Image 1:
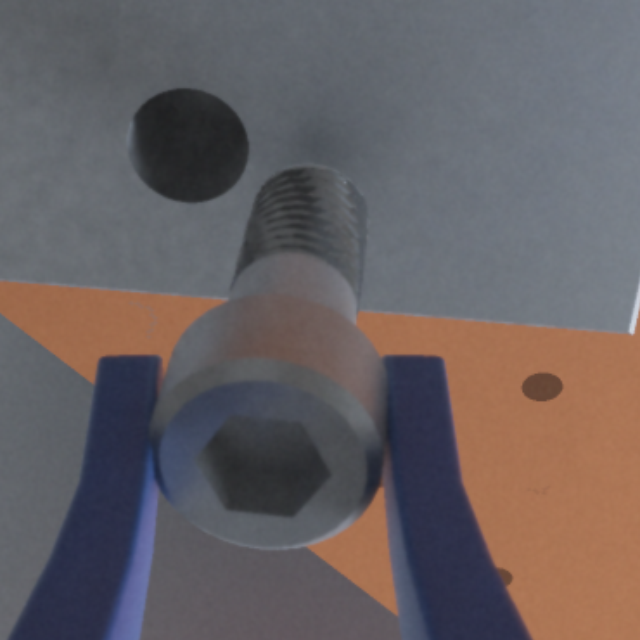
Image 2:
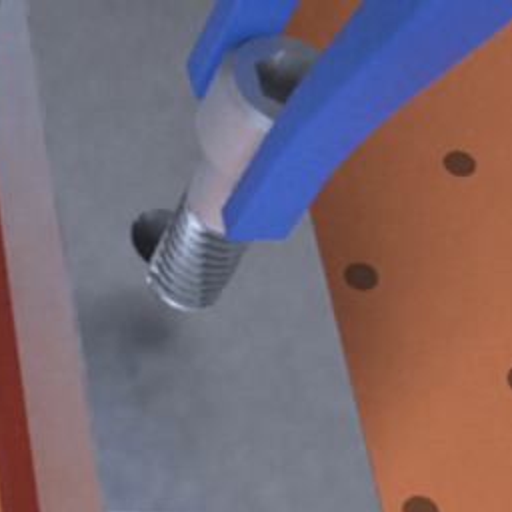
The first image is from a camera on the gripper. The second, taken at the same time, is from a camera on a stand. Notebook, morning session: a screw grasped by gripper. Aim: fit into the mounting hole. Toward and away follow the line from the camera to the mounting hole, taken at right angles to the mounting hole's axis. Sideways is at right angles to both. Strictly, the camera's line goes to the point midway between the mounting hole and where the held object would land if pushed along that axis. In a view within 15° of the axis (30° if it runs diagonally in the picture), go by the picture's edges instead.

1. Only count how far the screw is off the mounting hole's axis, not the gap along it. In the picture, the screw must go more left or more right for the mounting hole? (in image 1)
More left
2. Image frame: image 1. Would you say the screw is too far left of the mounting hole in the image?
No
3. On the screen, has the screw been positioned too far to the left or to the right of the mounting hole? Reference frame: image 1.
It has been positioned too far to the right.
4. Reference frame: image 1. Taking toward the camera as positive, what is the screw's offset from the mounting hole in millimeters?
-1.1 mm
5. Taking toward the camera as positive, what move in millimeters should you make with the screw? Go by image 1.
1.1 mm
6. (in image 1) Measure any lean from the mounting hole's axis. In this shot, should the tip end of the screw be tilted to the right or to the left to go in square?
It should be tilted to the left.
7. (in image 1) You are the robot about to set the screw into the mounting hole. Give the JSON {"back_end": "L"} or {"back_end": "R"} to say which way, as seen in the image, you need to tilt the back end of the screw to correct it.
{"back_end": "R"}
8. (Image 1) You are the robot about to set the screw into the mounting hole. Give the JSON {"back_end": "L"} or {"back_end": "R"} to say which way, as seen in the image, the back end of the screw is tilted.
{"back_end": "L"}
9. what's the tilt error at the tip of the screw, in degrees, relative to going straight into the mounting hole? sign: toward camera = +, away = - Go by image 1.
+2°
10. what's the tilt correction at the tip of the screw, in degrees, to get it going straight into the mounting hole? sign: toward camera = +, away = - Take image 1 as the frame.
-2°
